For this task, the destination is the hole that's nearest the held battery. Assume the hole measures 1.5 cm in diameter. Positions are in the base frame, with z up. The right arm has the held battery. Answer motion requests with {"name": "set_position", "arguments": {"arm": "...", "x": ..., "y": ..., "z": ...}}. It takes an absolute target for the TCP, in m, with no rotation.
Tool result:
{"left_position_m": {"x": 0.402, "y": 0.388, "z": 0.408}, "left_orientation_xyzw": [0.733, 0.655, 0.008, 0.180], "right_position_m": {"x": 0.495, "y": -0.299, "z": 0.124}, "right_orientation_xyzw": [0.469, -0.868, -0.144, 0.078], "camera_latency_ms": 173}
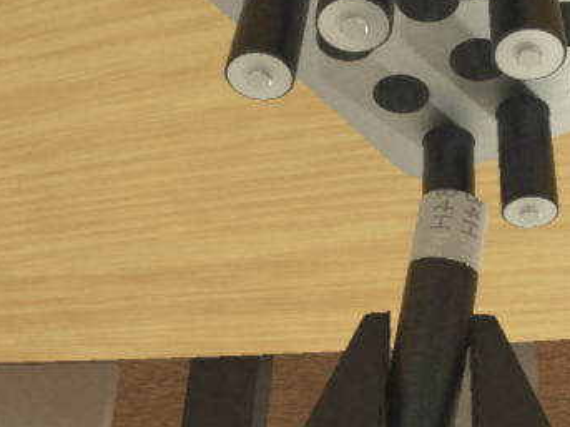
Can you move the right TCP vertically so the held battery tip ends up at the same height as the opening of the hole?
{"name": "set_position", "arguments": {"arm": "right", "x": 0.495, "y": -0.299, "z": 0.078}}
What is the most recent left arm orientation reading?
[0.733, 0.655, 0.008, 0.180]
